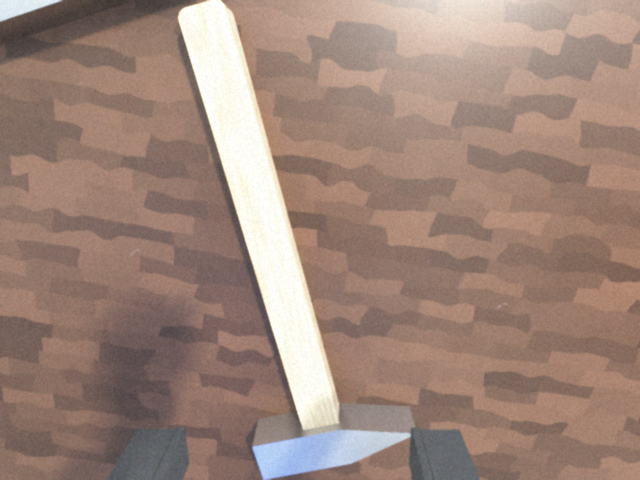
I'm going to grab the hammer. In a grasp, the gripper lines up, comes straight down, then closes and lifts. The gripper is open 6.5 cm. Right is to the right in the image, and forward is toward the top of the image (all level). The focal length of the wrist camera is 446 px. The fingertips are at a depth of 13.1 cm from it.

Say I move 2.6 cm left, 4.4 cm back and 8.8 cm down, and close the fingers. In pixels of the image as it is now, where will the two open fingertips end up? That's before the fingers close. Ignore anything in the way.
(197, 390) and (323, 390)

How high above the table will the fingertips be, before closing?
0.8 cm

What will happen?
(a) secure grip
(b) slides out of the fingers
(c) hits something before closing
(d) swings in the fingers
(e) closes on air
c

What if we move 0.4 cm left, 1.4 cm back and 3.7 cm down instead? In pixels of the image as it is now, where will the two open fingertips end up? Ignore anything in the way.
(208, 404) and (379, 404)

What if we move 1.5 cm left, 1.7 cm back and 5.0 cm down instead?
(192, 390) and (350, 390)
